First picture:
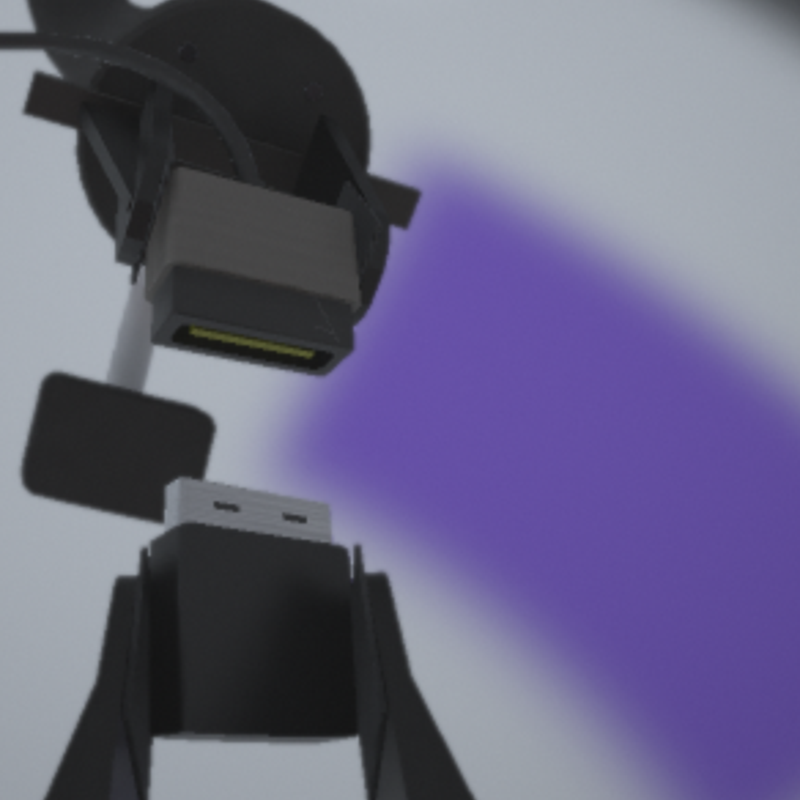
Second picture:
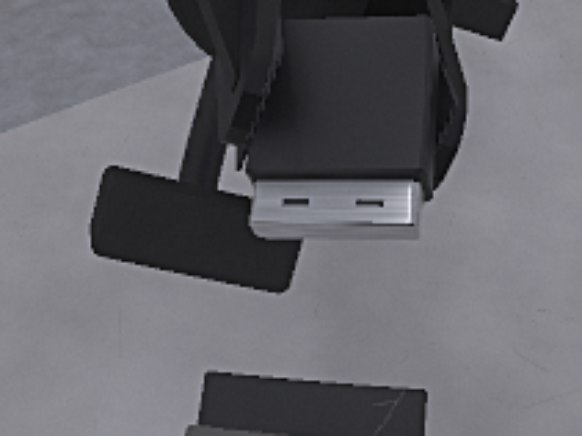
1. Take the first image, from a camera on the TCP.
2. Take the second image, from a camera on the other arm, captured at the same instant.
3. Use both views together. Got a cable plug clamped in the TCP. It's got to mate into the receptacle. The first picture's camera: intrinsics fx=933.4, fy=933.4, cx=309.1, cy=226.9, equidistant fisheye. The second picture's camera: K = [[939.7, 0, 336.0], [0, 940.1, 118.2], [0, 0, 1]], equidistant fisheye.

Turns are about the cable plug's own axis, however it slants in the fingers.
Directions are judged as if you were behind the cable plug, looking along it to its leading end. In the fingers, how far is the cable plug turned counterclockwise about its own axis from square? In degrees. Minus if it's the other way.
-30

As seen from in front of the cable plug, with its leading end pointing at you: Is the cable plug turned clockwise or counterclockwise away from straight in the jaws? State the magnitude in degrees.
30 deg counterclockwise

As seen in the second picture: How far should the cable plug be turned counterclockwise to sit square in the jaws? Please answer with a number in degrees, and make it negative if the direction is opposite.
-30

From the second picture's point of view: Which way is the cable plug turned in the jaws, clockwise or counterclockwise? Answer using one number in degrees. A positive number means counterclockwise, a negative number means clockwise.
30
